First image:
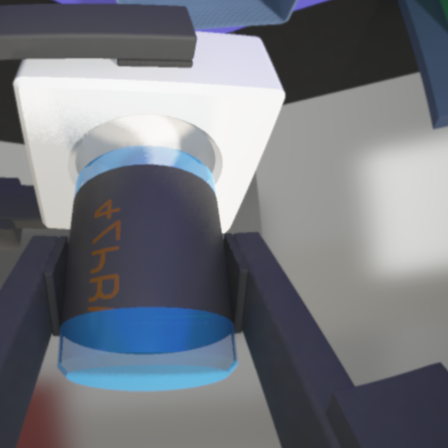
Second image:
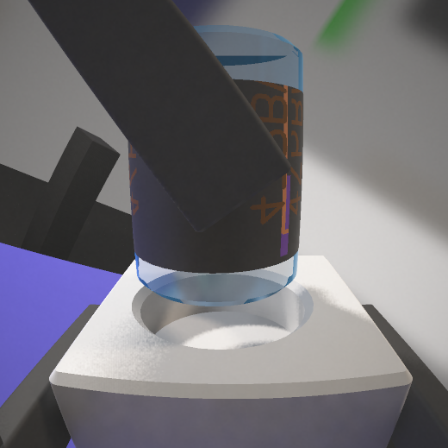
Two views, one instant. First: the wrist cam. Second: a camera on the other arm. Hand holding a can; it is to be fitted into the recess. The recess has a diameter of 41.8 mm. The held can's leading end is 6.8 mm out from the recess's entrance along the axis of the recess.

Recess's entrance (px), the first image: (145,171)
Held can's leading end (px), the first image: (145,187)
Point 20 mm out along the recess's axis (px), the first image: (146,230)
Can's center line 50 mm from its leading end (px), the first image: (147,368)
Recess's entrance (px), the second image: (222,297)
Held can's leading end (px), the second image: (216,273)
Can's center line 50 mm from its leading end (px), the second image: (215,61)
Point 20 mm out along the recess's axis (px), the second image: (221,220)
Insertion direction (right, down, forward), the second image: [0.00, 0.96, 0.28]
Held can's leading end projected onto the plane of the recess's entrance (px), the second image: (217,298)
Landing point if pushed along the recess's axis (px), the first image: (144,169)
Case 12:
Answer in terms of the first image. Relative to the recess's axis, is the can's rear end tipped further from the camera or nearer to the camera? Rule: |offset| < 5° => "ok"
ok
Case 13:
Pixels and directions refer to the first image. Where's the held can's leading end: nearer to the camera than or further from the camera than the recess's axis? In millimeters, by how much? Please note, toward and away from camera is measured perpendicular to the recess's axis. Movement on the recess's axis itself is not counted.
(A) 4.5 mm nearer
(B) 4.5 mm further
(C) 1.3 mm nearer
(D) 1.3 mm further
C
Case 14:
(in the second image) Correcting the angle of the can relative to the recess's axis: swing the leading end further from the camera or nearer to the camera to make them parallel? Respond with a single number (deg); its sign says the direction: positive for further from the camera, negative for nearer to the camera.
0.0
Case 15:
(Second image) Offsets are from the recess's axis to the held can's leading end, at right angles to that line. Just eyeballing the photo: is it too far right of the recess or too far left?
It's too far left.
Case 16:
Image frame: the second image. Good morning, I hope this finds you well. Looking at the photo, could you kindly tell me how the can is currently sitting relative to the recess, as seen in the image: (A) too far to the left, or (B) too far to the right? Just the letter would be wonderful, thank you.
A
